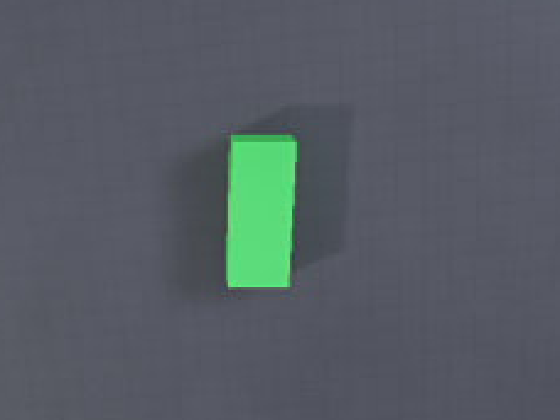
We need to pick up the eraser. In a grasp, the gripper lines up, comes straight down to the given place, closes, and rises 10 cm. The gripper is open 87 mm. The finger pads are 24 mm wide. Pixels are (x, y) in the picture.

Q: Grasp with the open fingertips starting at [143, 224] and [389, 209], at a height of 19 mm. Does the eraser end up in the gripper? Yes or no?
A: No
